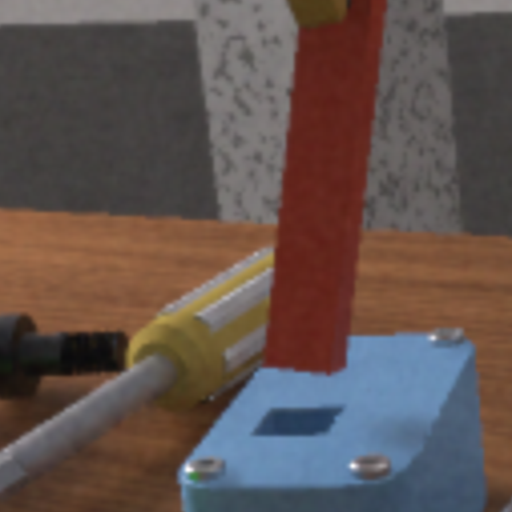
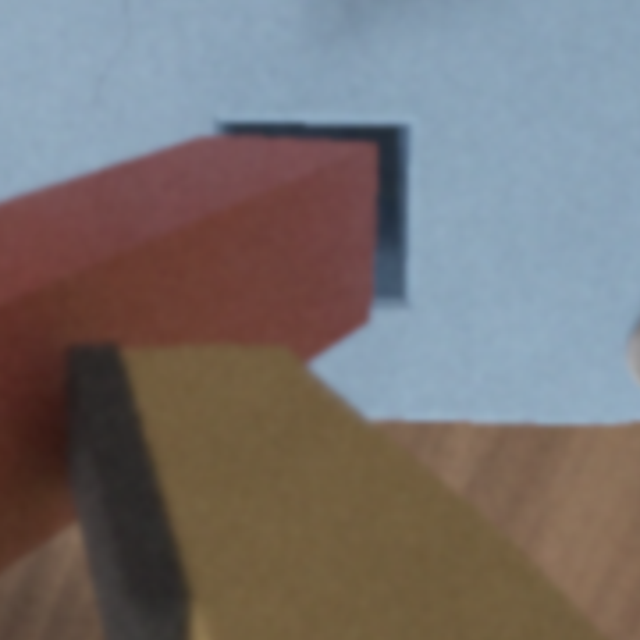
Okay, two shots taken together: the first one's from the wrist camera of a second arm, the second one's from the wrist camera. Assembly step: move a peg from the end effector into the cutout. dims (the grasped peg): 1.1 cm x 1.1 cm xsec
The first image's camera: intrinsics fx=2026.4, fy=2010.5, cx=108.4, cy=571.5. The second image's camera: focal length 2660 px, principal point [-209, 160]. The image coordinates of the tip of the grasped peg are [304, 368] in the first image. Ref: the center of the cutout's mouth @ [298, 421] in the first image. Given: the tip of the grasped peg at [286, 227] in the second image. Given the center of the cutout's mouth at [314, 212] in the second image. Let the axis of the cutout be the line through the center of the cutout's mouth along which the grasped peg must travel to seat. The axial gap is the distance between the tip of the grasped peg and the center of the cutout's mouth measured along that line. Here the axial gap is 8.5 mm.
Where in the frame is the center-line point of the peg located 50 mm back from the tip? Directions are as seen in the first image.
[338, 52]
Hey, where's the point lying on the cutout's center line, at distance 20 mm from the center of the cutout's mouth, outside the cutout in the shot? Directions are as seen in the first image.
[284, 304]
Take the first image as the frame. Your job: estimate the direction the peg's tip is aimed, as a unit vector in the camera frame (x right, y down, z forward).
[-0.09, 0.97, 0.22]
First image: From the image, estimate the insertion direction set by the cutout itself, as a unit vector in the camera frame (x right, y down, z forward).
[0.15, 0.91, 0.39]
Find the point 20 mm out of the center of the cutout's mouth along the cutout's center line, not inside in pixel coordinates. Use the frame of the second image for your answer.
[313, 310]
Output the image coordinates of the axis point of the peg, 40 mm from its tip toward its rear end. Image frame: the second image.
[72, 330]
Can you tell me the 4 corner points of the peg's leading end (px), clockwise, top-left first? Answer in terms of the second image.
[202, 134], [377, 143], [371, 321], [198, 307]
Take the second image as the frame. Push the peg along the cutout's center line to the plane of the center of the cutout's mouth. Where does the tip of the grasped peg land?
[287, 189]
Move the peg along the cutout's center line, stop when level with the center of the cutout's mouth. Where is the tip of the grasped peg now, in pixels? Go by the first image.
[310, 417]
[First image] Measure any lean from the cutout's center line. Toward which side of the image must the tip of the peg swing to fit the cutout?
Right
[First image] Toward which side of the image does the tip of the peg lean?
Left
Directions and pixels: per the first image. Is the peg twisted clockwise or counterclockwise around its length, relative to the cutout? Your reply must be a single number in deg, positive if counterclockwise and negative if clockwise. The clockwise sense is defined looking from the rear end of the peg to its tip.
0
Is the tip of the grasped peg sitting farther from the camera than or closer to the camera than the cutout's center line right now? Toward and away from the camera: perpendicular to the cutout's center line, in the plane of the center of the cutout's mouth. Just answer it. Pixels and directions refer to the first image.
Farther
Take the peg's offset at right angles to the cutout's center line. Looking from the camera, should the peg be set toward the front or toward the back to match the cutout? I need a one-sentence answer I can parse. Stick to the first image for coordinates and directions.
It should be set toward the front.
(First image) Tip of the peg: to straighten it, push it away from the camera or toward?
Away
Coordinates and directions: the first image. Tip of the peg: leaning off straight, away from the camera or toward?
Toward
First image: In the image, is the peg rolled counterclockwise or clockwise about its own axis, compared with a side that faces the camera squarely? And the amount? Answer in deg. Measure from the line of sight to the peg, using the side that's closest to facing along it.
Hard to tell from this view: probably between 31° clockwise and 3° clockwise. I'd look again from closer, or from another side.
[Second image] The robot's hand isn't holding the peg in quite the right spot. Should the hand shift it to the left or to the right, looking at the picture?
It should shift it to the right.
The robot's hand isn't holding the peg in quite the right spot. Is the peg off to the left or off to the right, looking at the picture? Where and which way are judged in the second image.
It's off to the left.
